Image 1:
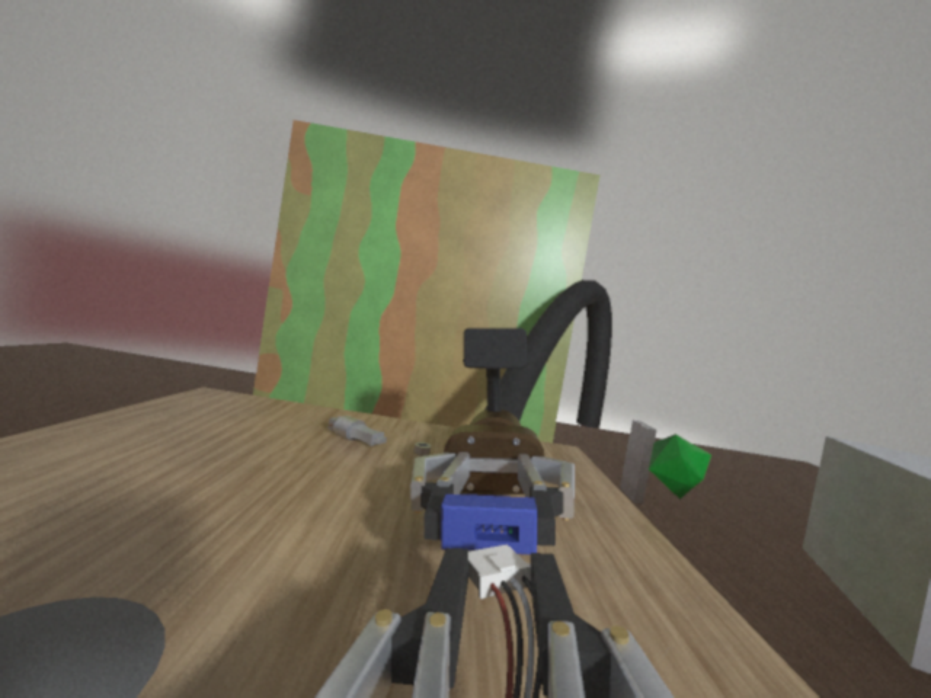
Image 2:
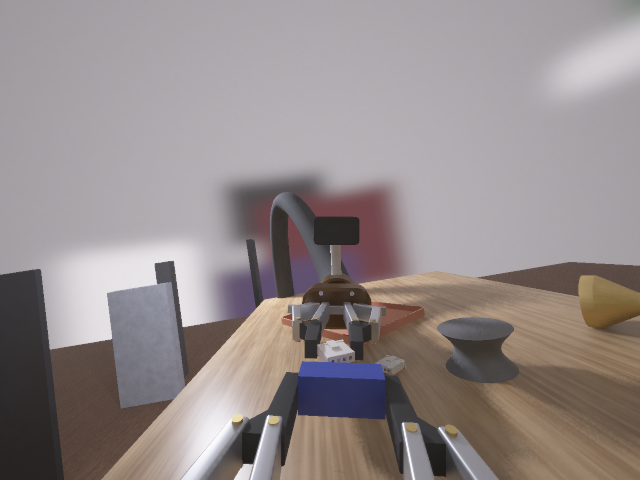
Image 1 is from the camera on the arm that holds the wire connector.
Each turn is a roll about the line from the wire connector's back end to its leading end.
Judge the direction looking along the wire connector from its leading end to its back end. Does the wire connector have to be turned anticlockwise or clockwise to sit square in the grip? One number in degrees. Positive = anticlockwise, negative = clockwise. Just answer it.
0
